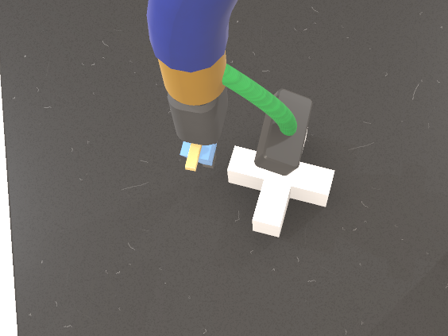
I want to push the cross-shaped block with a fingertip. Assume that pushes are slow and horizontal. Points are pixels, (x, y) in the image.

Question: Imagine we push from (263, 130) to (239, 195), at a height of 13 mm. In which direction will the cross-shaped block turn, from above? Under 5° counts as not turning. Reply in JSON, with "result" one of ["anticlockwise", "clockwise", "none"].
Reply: {"result": "anticlockwise"}

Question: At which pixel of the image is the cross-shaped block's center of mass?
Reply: (280, 176)

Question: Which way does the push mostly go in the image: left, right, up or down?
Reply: down
